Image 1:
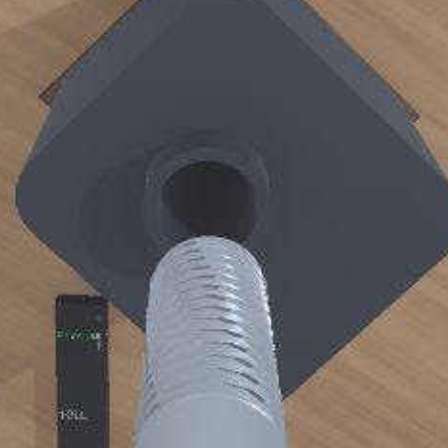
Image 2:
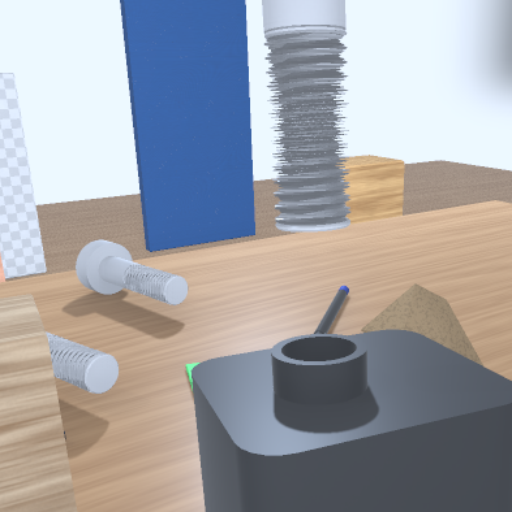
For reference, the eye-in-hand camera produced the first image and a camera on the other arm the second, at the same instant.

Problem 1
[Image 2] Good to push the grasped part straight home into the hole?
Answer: Yes. It's lined up and straight, so guide it straight in.
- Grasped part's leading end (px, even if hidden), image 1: [208, 287]
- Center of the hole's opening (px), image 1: [207, 208]
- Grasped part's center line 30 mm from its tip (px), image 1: [209, 390]
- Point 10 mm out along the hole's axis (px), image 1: [208, 230]
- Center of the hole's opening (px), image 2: [318, 348]
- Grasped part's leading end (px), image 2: [313, 226]
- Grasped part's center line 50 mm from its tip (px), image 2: [304, 13]
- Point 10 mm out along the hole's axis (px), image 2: [317, 312]
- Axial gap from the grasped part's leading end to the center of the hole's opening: 33.1 mm
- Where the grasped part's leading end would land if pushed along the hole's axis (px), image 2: [318, 348]
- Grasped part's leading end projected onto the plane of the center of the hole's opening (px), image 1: [207, 208]
